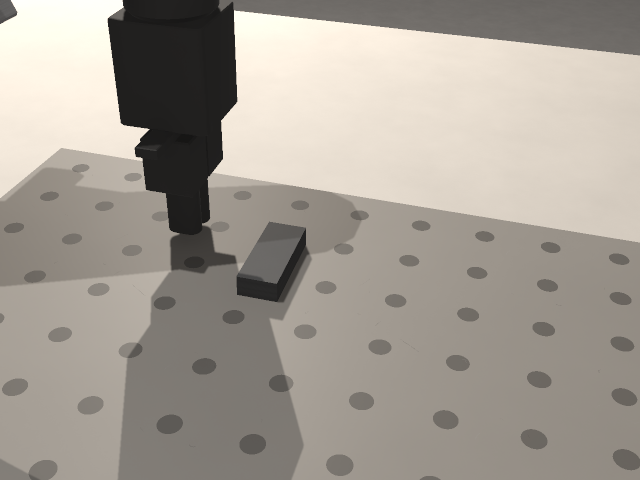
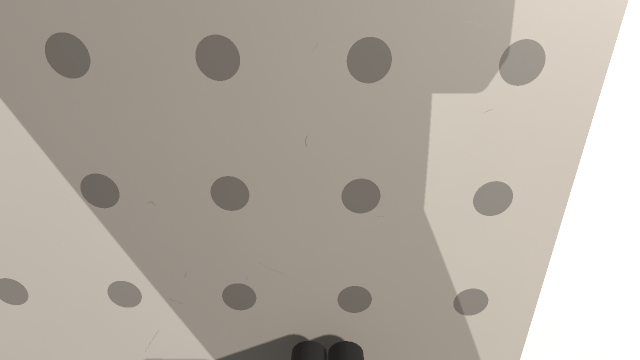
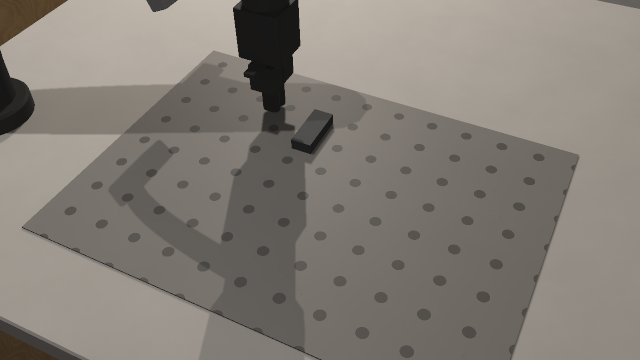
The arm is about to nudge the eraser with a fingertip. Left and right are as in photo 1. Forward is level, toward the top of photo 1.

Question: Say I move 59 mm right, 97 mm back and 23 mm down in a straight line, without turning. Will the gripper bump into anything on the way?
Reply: Yes
